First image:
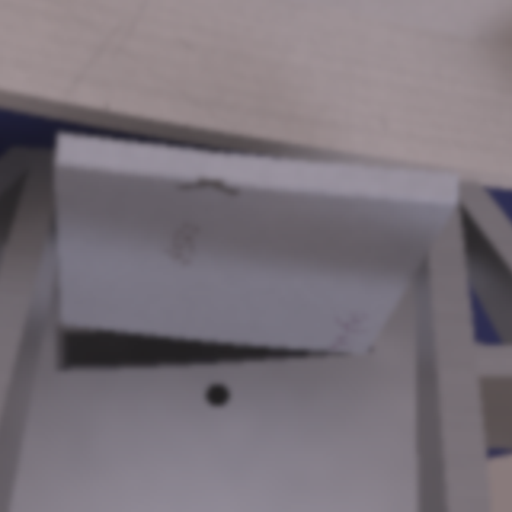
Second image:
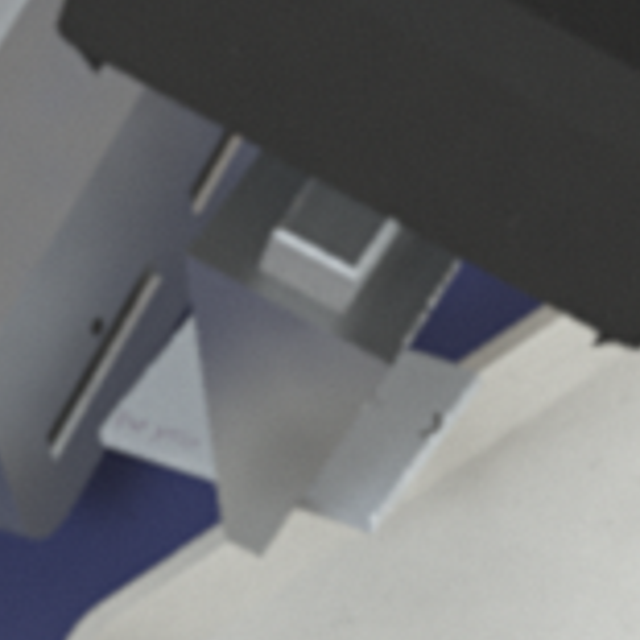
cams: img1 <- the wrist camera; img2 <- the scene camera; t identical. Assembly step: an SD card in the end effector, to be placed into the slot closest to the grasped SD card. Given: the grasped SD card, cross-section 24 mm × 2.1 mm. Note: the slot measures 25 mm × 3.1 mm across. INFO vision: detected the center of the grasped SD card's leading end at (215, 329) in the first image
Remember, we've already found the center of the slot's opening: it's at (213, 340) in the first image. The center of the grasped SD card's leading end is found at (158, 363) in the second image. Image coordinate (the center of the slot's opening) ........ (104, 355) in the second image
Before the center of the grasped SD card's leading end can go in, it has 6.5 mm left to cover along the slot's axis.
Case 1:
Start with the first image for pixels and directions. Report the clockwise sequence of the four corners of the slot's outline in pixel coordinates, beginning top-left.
(62, 329), (360, 311), (364, 345), (63, 363)
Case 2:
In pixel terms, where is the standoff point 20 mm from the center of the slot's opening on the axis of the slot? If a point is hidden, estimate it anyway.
(217, 266)
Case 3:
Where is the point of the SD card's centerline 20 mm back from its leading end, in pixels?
(239, 242)
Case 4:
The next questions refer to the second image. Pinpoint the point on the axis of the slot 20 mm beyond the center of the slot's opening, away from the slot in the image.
(276, 398)
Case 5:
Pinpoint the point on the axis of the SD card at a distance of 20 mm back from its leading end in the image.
(326, 418)
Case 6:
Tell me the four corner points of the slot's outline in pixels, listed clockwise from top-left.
(152, 259), (157, 277), (55, 453), (49, 435)
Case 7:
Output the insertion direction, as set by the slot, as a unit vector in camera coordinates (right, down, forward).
[-0.95, -0.23, 0.21]
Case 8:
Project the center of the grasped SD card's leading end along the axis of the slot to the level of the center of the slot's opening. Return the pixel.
(102, 349)
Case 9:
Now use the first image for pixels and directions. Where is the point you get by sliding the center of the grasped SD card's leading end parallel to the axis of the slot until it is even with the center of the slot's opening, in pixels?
(214, 350)
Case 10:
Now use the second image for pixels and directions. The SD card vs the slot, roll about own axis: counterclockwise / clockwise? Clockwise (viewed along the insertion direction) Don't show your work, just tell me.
clockwise
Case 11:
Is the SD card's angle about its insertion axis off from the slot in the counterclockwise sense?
No.
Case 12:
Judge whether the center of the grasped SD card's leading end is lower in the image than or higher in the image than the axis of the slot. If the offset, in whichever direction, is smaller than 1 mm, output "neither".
neither
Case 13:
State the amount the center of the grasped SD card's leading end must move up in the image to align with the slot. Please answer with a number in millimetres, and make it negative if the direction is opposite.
-0.5
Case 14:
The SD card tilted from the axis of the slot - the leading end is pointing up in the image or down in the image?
up
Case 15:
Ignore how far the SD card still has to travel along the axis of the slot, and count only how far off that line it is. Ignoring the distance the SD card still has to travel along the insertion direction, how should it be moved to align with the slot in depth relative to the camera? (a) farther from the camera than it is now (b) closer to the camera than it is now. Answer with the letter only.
a
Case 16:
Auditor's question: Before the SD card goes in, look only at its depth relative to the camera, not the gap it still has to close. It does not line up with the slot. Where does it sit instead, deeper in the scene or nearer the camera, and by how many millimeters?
Nearer the camera, 0.8 mm
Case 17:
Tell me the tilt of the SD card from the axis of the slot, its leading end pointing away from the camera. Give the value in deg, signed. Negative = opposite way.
1
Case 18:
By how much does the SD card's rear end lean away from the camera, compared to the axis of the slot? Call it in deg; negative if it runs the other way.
-1
